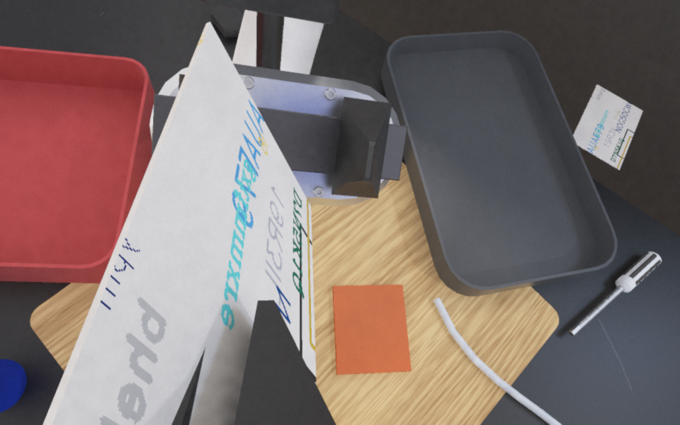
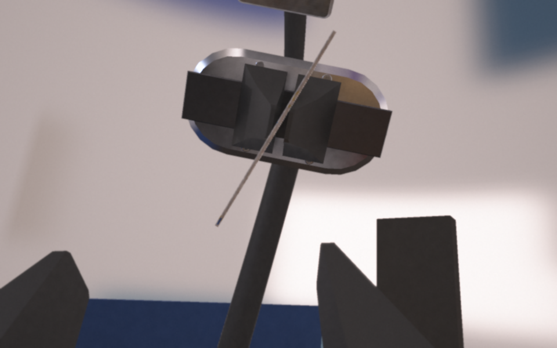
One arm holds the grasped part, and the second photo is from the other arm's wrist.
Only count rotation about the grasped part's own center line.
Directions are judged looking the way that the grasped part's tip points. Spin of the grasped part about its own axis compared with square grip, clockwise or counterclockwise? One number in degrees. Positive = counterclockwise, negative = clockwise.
+20
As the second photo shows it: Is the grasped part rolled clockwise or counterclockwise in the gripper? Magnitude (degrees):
clockwise, 20 degrees
